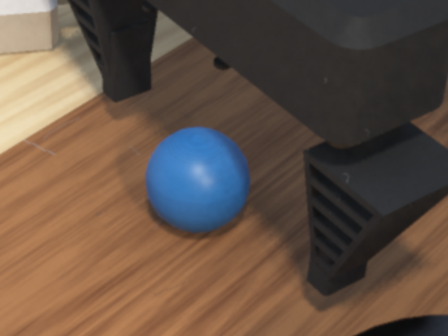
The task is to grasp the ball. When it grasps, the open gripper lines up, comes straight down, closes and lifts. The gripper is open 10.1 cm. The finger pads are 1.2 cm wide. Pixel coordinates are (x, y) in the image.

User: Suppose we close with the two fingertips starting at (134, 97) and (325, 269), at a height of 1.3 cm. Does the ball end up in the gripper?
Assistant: Yes
